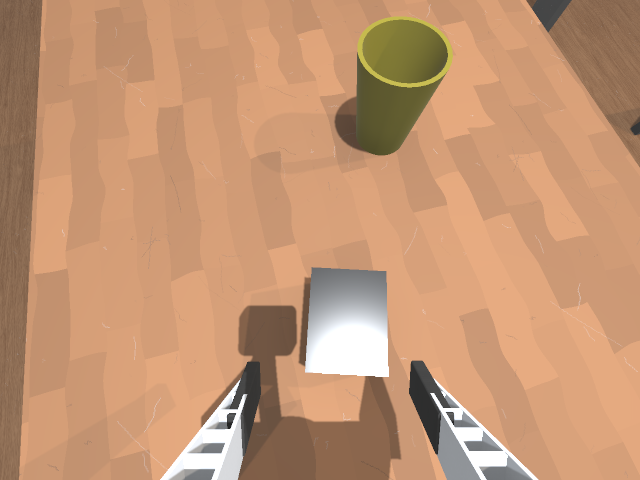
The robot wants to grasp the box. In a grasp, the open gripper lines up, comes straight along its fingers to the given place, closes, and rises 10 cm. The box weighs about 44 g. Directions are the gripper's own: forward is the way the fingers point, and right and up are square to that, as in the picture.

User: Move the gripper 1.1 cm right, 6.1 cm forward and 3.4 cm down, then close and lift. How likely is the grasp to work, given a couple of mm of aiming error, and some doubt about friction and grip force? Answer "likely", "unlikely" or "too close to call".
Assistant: likely
